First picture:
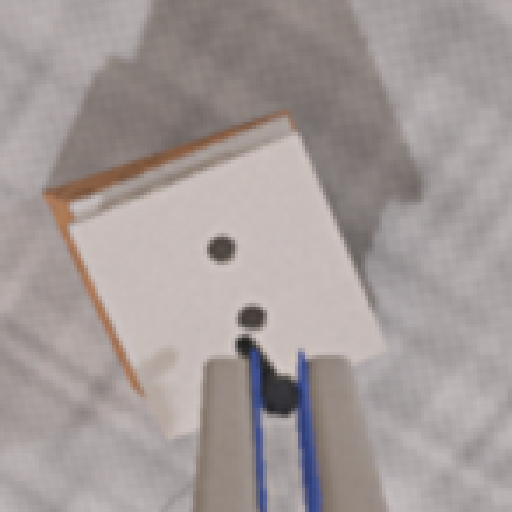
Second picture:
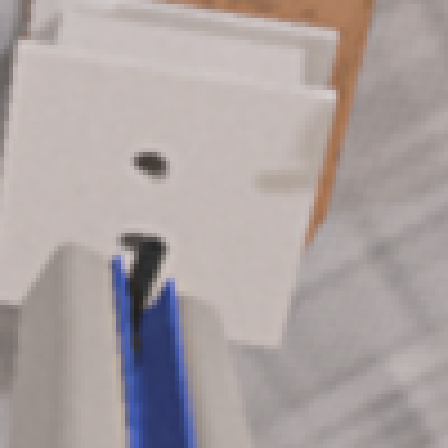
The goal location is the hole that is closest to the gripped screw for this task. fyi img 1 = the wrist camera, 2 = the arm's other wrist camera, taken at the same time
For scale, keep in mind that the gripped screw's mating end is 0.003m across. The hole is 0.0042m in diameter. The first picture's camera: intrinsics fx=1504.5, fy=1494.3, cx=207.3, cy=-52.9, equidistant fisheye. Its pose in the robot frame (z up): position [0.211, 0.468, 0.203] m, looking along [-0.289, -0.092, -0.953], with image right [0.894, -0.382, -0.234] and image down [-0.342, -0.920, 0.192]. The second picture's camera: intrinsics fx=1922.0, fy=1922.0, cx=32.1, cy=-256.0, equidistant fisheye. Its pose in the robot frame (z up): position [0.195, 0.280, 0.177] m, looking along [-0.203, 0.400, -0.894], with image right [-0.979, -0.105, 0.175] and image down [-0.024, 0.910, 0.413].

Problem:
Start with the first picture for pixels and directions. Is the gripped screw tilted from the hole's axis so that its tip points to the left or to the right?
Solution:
left
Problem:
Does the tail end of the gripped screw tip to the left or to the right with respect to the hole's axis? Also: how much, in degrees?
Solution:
7 degrees right
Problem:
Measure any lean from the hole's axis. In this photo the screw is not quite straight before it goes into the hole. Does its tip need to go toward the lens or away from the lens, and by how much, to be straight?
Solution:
Away from the lens, 2°
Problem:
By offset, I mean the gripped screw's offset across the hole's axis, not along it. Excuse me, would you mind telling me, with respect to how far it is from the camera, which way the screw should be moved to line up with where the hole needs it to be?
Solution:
Farther from the camera
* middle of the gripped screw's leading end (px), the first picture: (244, 344)
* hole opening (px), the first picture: (252, 318)
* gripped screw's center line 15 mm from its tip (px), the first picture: (271, 385)
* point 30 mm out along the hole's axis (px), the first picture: (276, 396)
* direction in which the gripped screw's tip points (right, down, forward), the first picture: [-0.19, -0.08, 0.98]
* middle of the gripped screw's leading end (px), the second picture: (153, 246)
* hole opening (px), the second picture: (149, 168)
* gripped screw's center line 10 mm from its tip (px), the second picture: (132, 301)
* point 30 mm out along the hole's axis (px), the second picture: (116, 349)
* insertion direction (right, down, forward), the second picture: [0.15, -0.38, 0.91]
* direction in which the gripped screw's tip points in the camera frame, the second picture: [0.26, -0.31, 0.91]
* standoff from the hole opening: 12 mm
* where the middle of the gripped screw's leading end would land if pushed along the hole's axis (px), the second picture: (164, 179)
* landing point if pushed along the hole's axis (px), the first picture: (236, 316)
